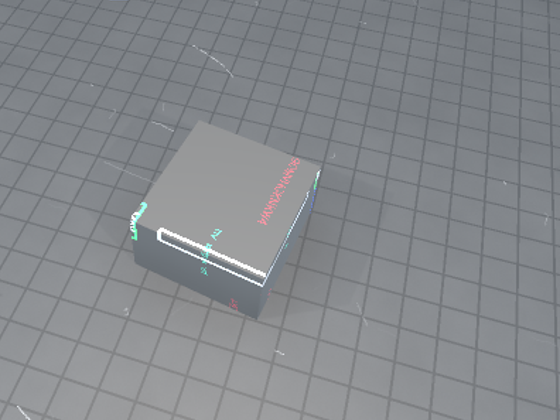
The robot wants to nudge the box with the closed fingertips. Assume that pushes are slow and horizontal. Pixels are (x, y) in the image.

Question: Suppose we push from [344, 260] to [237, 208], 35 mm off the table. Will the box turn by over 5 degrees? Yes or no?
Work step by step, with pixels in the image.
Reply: In the image, it goes mostly left.
The center of mass is at [226, 215]. Projected to the push's height, it's at [227, 204].
The push's line passes through the center of mass.
Pushing left, through the center of mass, slides it with almost no turn.
Answer: No
